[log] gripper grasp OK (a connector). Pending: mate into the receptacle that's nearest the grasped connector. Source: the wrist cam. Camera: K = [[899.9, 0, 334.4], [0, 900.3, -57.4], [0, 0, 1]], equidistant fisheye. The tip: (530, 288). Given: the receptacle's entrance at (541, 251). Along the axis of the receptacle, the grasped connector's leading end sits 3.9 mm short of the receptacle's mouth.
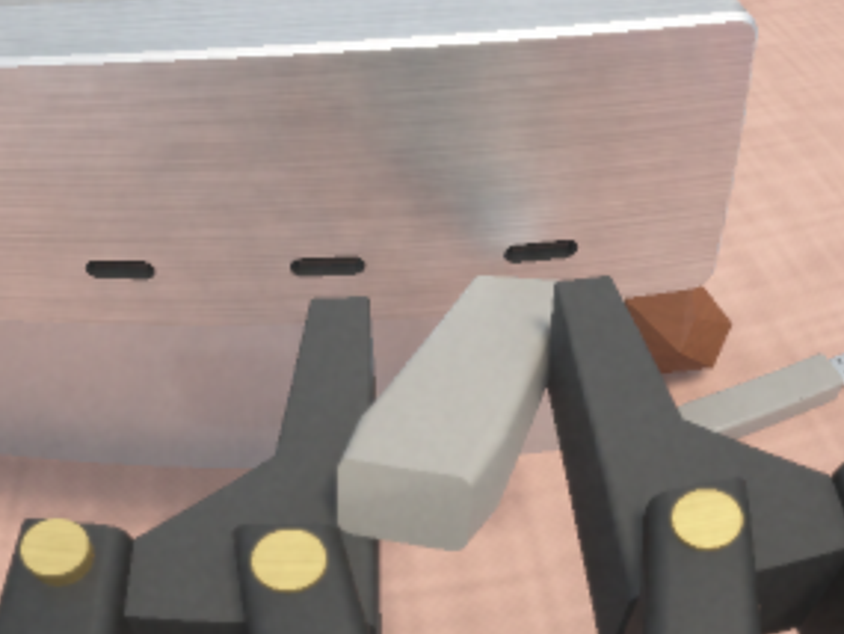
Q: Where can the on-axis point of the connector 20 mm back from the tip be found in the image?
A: (495, 351)

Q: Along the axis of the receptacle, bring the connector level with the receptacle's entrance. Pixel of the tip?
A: (525, 265)

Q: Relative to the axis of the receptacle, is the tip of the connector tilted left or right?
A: right

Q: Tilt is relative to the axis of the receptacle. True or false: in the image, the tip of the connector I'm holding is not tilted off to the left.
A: True

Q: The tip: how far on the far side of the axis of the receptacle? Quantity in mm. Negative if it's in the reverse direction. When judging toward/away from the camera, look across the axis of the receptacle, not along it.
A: 1.5

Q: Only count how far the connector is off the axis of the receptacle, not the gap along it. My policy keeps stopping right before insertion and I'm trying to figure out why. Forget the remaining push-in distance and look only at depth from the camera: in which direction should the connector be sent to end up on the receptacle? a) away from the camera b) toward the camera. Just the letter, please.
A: b

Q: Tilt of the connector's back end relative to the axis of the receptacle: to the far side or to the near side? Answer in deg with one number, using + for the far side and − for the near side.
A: -30

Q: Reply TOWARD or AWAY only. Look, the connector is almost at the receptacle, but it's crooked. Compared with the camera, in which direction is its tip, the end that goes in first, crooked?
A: AWAY

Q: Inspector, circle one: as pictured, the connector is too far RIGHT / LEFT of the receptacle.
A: Left

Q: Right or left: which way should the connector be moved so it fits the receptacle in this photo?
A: right
